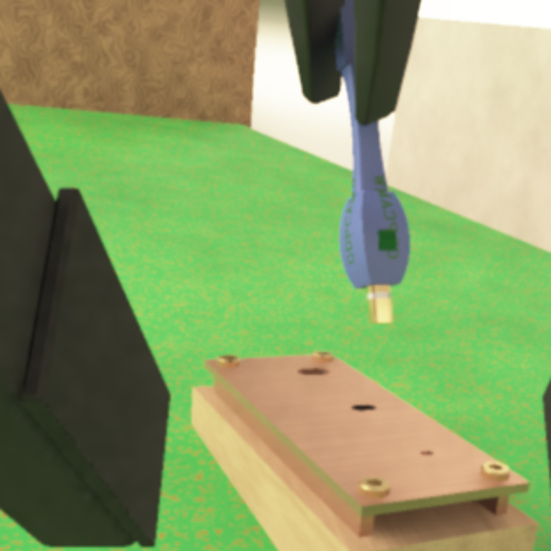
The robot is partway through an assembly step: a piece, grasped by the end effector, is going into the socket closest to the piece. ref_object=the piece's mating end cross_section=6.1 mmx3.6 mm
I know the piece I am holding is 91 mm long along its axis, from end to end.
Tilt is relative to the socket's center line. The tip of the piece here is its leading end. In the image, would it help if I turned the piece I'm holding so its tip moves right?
No
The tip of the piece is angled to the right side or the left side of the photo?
It is angled to the right side.
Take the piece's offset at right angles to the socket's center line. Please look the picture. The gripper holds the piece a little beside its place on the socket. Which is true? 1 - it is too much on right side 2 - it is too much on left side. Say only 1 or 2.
1
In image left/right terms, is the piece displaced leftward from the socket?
No
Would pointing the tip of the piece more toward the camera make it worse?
Yes
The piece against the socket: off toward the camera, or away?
toward the camera
